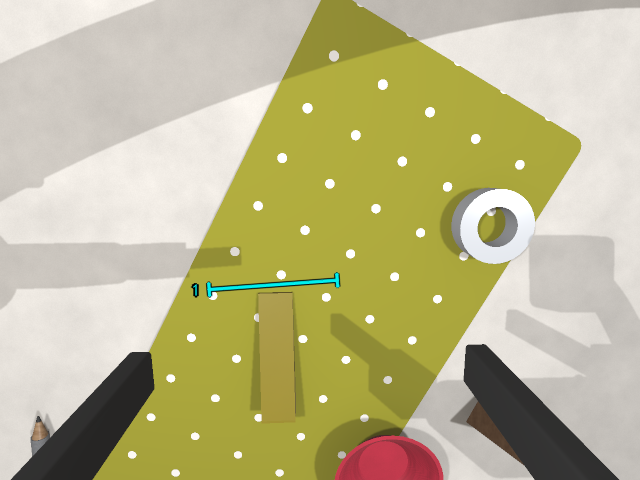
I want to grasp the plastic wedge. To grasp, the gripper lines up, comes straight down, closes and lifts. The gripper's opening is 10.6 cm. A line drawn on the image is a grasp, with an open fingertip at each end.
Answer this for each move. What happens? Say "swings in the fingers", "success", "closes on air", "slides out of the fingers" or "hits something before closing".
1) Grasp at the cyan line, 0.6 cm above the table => closes on air
